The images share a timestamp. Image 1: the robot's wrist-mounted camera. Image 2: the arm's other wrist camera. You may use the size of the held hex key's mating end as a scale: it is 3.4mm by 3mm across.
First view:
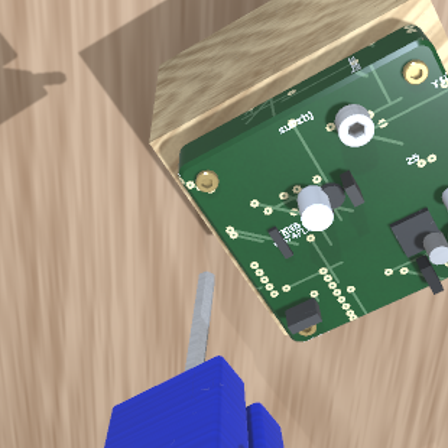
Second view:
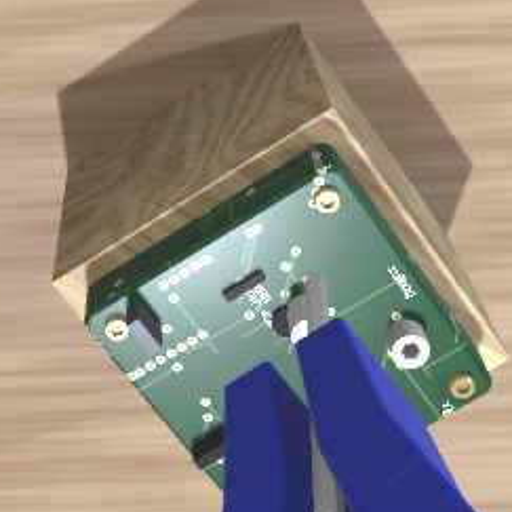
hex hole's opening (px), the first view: [356, 130]
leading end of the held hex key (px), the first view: [207, 276]
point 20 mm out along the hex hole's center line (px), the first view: [375, 177]
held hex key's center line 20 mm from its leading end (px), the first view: [196, 355]
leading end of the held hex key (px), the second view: [315, 280]
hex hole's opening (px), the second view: [410, 352]
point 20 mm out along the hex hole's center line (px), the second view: [437, 422]
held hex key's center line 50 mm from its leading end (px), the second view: [327, 473]
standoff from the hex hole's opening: 22.3 mm
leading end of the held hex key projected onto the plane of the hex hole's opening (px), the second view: [297, 213]
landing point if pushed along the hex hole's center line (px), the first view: [206, 215]

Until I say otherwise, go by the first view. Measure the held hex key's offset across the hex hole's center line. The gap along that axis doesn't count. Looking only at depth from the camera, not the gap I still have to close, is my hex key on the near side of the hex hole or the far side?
It's on the far side.

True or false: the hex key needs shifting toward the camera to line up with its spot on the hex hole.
True

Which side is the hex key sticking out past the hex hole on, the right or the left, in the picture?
left

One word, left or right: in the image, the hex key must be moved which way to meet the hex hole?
right

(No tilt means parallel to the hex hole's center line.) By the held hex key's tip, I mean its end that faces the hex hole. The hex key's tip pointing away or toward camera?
toward

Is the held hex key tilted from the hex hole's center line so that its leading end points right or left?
right

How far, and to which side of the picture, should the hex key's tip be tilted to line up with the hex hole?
7° to the left
